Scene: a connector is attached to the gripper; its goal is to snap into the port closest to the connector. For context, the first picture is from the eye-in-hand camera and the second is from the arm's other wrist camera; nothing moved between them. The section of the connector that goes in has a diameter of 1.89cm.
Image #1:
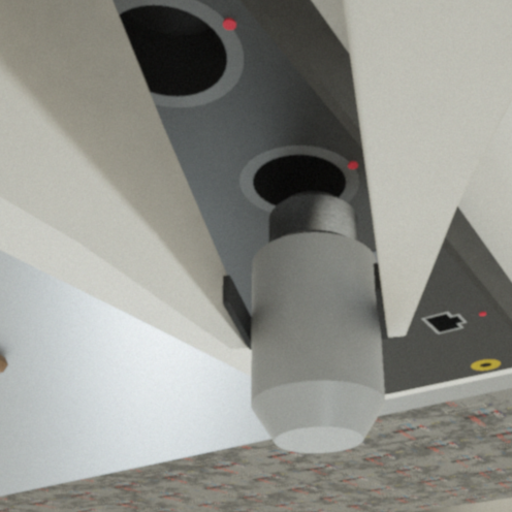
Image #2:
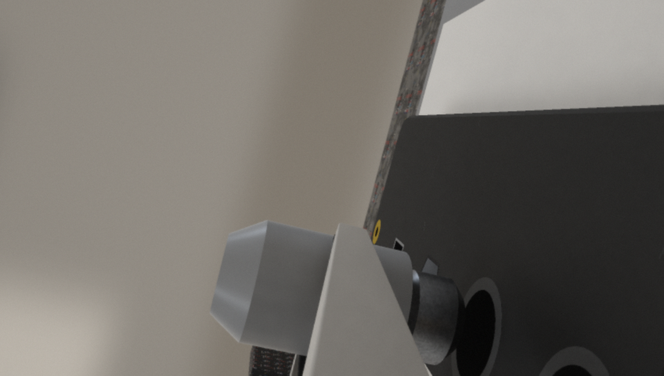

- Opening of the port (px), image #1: (299,183)
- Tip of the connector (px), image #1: (313,209)
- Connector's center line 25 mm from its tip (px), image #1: (315,314)
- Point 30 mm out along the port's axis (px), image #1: (302,312)
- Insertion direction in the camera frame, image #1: [-0.05, -0.93, 0.37]
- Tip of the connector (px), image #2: (452,323)
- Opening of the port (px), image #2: (474,335)
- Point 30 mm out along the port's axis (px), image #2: (337,304)
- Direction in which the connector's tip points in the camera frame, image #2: [0.96, 0.23, 0.15]
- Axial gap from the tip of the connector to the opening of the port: 3.3 mm
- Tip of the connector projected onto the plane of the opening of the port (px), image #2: (466,326)
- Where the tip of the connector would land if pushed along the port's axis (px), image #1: (312,197)
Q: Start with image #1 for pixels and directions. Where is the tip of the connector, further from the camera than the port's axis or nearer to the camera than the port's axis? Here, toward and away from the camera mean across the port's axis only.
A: Further
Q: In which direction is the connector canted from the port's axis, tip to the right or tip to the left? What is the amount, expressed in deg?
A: 0°
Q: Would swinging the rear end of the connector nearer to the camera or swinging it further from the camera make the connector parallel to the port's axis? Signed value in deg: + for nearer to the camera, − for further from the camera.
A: -1
